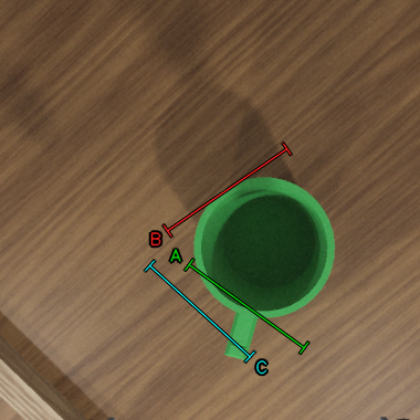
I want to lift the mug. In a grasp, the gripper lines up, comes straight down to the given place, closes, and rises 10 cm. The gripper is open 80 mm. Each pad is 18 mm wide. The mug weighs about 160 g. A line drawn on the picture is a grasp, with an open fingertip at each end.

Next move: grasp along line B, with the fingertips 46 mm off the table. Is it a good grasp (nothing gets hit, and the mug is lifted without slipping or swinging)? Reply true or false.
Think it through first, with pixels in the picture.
Open fingertips: (167, 230) and (286, 148)
Way in: clear.
The fingers overlap it by 29 mm from their tips.
They meet a corner or a slope.
That's too steep for friction to hold.
Answer: false
